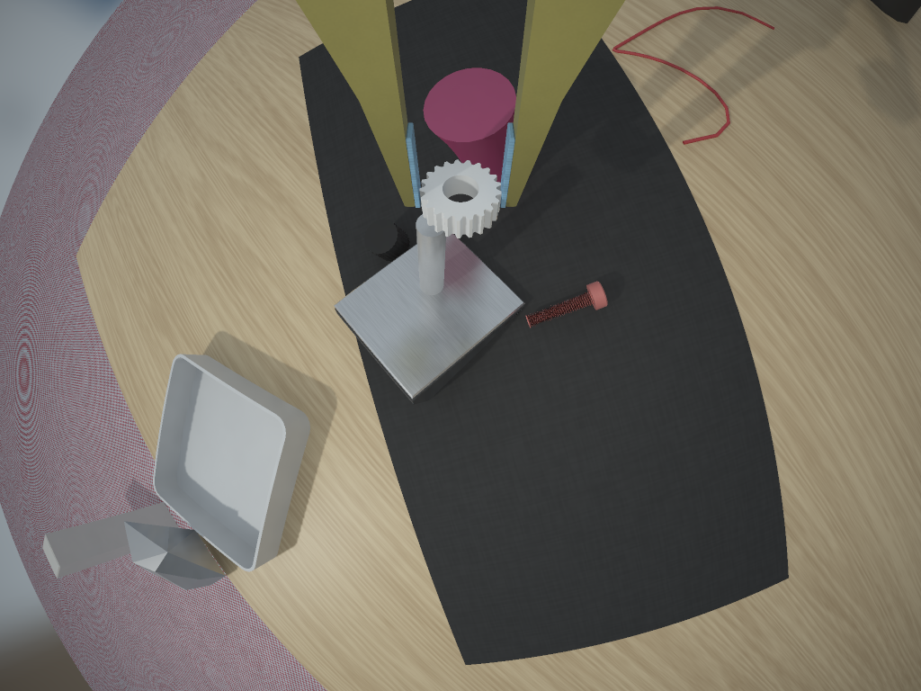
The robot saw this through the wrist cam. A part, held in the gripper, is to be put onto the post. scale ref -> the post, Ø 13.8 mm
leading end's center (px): [460, 206]
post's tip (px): [431, 224]
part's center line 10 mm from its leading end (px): [460, 191]
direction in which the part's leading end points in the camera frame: [0.00, 0.33, 0.94]
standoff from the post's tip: 14.1 mm
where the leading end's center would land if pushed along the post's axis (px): [458, 225]
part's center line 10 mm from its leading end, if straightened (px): [462, 192]
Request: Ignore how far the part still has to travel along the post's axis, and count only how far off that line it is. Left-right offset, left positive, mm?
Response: -12.4 mm
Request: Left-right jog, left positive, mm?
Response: 12.4 mm
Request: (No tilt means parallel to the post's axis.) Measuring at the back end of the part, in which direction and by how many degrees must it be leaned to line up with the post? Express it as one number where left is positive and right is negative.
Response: -3°
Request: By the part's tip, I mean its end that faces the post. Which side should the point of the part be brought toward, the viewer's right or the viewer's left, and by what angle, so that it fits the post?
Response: The viewer's left, 3°
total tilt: 3 degrees
